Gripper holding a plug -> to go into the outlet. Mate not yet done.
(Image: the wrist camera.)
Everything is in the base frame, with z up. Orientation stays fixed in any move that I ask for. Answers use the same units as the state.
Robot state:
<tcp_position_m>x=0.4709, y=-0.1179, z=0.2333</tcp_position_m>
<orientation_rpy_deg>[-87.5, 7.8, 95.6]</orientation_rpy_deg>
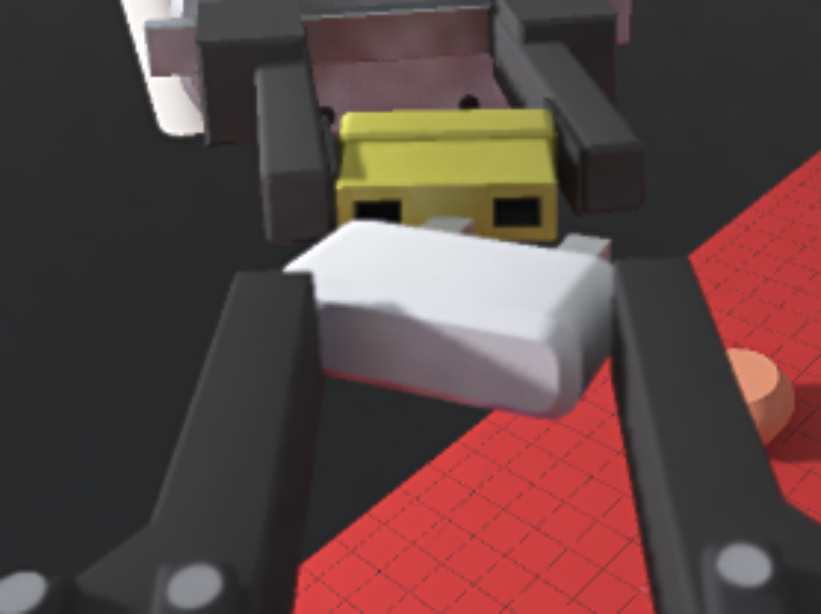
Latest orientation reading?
[-87.5, 7.8, 95.6]
